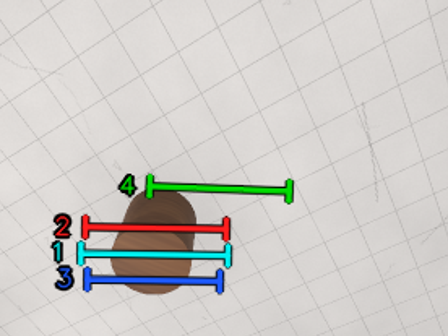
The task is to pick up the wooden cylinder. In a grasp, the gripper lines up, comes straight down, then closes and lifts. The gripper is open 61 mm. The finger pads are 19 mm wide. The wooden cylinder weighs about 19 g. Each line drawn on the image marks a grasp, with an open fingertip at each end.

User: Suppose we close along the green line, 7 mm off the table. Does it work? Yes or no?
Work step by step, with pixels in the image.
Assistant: Open fingertips: (149, 186) and (289, 191)
Way in: a finger hits the wooden cylinder at (140, 236).
Answer: No
